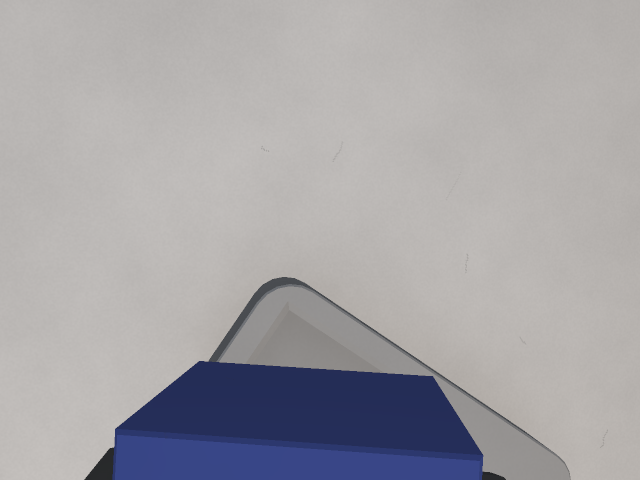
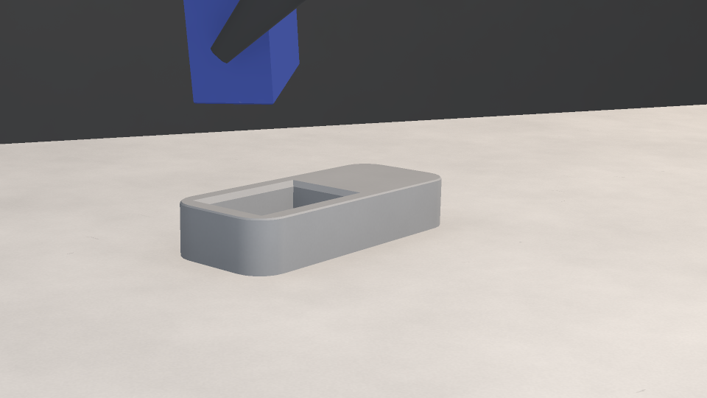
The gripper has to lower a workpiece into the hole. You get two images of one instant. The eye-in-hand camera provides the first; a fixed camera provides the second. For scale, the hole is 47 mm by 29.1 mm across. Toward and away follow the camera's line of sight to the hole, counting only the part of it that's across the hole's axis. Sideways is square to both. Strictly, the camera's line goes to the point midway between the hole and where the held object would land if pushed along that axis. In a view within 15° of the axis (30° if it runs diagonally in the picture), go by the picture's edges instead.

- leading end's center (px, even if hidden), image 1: [311, 436]
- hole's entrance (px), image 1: [331, 404]
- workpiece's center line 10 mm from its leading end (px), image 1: [307, 458]
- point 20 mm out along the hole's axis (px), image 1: [346, 433]
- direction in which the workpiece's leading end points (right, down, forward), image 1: [0.04, 0.00, 1.00]
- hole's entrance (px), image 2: [278, 196]
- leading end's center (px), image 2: [249, 83]
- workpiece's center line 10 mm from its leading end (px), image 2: [247, 54]
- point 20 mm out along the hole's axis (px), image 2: [278, 140]
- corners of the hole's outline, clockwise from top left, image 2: [200, 200], [293, 181], [352, 192], [261, 213]
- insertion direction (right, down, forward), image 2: [-0.02, 0.98, 0.21]
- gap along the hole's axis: 40.7 mm
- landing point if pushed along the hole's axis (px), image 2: [249, 202]
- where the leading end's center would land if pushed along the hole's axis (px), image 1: [290, 375]
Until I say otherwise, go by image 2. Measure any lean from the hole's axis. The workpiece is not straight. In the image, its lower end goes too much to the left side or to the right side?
right
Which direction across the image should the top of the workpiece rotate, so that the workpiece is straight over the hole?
Right
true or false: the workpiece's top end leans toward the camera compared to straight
true
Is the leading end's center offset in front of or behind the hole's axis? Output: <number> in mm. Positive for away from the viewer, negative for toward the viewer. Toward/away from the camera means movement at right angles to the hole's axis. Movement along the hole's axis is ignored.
-9.5
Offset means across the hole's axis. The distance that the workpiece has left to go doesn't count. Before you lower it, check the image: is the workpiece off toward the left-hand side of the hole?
Yes
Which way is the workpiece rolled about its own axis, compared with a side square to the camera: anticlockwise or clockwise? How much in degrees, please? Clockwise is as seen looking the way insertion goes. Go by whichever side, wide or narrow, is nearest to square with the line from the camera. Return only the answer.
14° clockwise
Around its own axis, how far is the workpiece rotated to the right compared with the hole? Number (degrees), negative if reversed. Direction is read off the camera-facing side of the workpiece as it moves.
31
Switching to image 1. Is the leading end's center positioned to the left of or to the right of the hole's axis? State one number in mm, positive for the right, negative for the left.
-6.9
